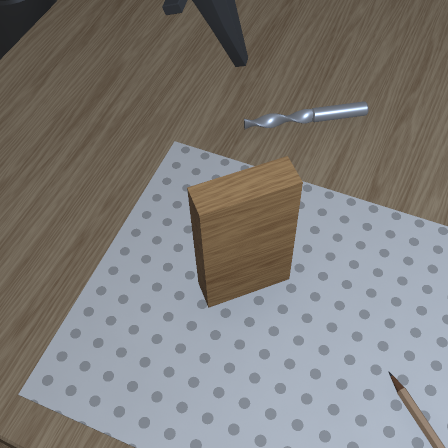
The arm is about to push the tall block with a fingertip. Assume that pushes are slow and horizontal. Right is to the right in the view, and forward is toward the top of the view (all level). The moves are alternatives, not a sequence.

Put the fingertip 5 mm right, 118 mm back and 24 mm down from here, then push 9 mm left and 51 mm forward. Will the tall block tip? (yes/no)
yes

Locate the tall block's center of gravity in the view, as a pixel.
(244, 238)

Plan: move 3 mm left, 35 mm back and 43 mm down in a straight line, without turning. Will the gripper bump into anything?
No
